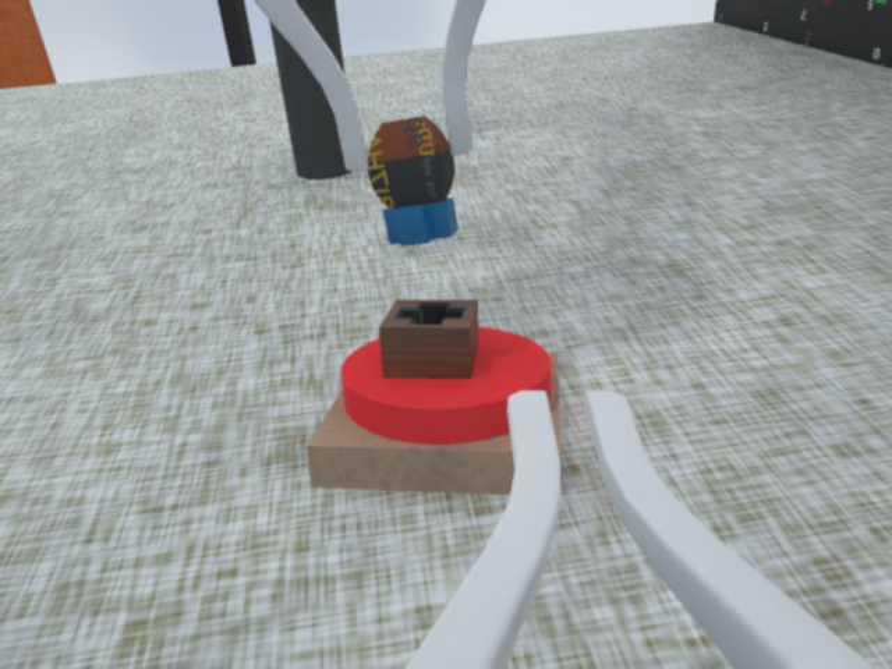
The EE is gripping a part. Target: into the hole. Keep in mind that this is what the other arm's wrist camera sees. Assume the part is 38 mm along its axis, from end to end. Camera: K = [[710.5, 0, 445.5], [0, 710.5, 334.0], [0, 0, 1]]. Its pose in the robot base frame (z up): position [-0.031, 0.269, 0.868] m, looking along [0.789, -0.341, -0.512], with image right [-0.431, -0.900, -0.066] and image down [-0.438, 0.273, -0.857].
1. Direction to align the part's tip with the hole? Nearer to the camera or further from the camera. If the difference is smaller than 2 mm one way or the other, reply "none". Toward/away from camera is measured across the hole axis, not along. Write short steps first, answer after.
Leading end at (424, 238), hole at (430, 312)
Gap along the axis ≈ 27.8 mm
Pushed straight in, it lands at (428, 317)
Its miss has a component of 4.4 px nearer to the camera
Scale that way ≈ 0.93 px/mm
Offset = 4.4 / 0.93 = 4.7 mm
Answer: Further
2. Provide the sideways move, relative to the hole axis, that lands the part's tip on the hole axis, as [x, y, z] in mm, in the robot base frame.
[4.0, -2.5, -0.9]
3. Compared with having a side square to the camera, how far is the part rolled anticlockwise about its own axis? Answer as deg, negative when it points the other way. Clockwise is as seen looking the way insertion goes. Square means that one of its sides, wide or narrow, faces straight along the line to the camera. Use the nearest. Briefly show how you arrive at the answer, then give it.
Across its leading end, its midline runs from (395, 241) to (453, 234)
Square to the camera, that would run from (393, 243) to (454, 232)
So it's rolled about 19° clockwise
Answer: -19
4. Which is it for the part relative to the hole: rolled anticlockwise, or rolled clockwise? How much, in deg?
8 deg clockwise
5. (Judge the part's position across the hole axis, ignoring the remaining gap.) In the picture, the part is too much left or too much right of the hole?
Too much left
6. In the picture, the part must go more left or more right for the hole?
More right
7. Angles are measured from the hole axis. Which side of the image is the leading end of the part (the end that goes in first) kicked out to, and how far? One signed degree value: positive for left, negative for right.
-7°
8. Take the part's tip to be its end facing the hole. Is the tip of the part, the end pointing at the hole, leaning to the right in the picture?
Yes
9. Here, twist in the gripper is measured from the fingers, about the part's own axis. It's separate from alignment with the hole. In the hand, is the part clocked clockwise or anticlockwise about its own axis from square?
Clockwise
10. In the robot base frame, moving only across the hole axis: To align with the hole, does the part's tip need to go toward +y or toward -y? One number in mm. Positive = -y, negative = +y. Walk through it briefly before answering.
Move to the right ≈ 0.8 mm, along [-0.39, -0.92, -0.03]
Move further from the camera ≈ 4.8 mm, along [0.91, -0.38, -0.18]
y: 0.8 × -0.92 + 4.8 × -0.38 = -2.6 mm
Answer: 2.6
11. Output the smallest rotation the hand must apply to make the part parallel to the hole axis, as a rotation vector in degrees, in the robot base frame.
[5, -6, -1]
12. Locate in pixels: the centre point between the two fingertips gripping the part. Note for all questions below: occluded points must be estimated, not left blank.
(410, 163)
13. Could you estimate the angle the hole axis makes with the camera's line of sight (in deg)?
71
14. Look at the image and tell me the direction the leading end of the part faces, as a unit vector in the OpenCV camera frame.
[0.17, 0.94, 0.30]
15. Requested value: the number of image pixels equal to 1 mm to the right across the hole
2.8
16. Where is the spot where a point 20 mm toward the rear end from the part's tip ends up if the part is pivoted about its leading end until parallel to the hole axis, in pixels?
(420, 177)
